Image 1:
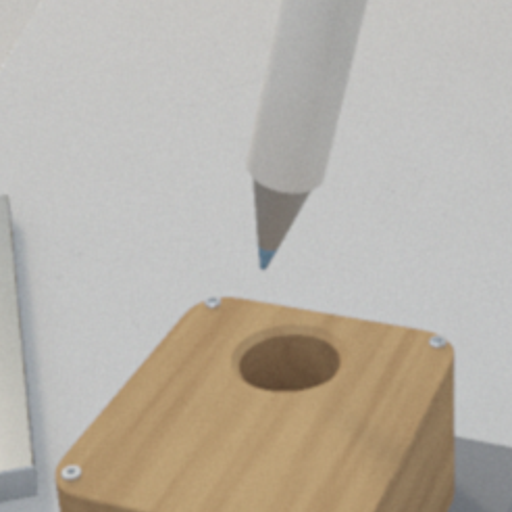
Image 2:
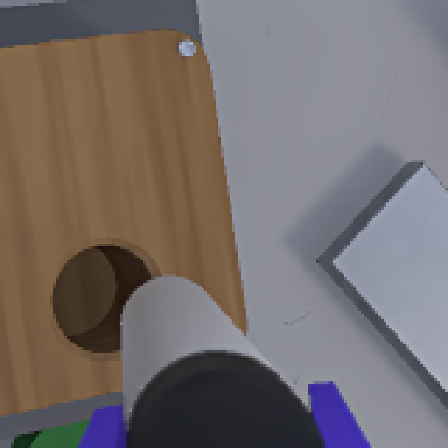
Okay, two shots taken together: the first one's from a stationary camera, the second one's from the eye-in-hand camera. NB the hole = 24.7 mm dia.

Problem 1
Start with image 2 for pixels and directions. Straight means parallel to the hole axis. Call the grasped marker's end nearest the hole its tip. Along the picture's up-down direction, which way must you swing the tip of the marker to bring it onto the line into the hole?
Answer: Downward
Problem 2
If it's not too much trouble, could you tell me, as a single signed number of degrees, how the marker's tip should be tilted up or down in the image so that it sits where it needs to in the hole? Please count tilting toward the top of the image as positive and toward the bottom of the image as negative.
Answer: -5°
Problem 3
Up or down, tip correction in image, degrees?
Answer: Down 5°
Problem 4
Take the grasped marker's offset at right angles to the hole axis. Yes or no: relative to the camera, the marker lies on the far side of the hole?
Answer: Yes
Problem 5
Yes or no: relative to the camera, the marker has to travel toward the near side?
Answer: Yes
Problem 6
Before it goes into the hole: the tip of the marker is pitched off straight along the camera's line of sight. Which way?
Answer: Away from the lens
